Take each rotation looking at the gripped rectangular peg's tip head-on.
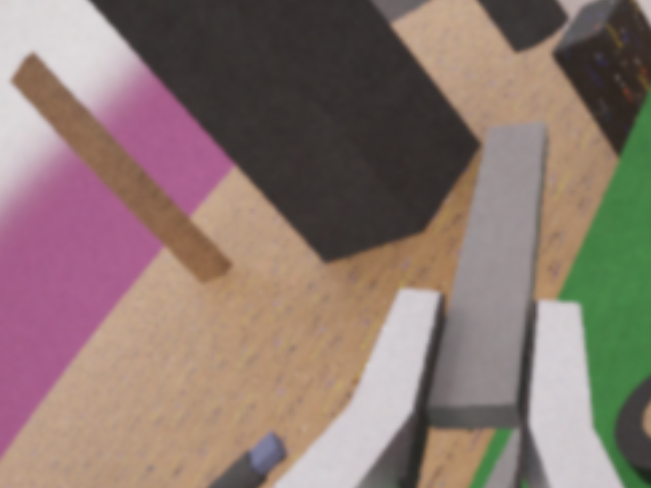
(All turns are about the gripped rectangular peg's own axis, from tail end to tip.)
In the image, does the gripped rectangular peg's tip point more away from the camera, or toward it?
Away
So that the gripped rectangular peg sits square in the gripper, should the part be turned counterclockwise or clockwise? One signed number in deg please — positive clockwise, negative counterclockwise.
-11
